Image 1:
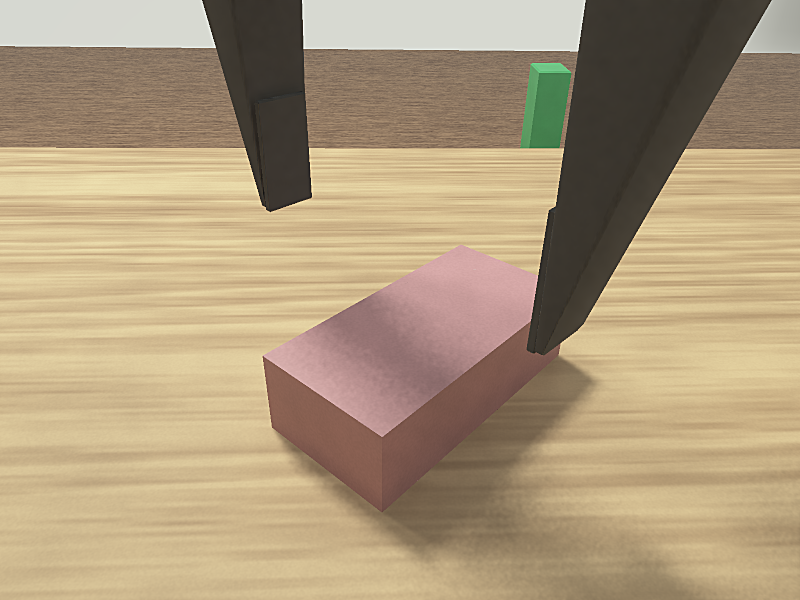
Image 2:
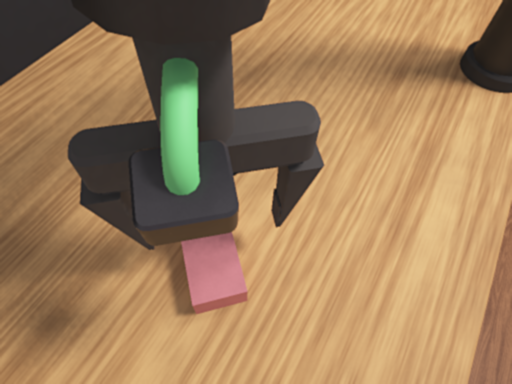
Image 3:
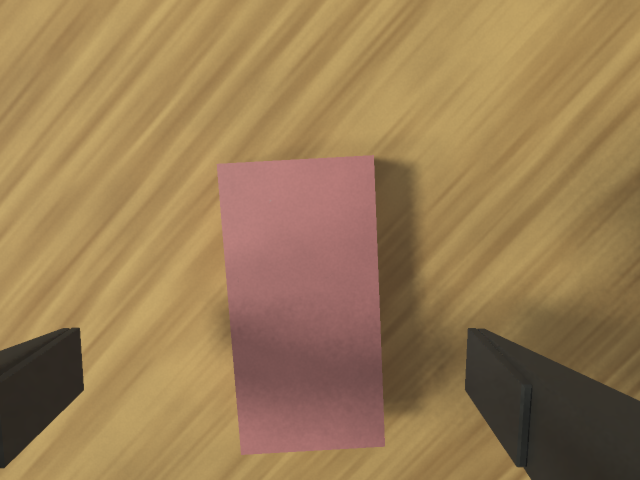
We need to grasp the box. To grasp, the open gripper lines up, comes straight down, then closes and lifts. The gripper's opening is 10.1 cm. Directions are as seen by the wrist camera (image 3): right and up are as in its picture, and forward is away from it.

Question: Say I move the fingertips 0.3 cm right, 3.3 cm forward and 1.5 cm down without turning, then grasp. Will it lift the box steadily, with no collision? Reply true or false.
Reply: true

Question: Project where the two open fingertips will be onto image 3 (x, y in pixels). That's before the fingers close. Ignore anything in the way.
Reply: (138, 380) and (444, 380)
